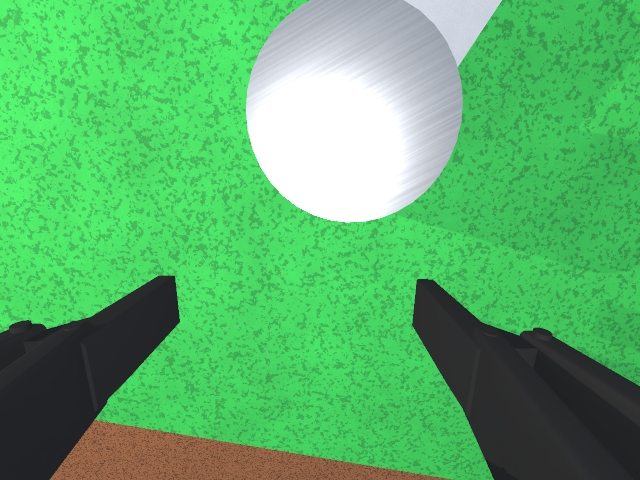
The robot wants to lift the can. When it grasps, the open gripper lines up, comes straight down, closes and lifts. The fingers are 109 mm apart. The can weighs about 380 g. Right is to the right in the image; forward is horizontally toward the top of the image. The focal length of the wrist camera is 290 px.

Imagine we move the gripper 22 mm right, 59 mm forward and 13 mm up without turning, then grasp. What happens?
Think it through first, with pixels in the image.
Open fingertips: [200, 167] and [496, 171]
Their height above the table: 107 mm
Way in: clear.
The fingers overlap it by 3 mm from their tips.
Width at the pads: 72 mm
Once gripped, the pads press on it about 10° from head-on.
Weight: about 380 g
Center of mass: [342, 134], 18 mm horizontally from the middle of where it's gripped
The pads can hold that.
Answer: It's held firmly, and lifts cleanly.

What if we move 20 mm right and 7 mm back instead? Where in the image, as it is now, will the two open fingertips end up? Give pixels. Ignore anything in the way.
[222, 313] and [456, 316]

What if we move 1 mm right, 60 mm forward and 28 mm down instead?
[192, 165] and [407, 169]

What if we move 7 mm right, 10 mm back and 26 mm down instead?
[214, 296] and [410, 299]

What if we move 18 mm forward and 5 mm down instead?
[178, 259] and [413, 262]
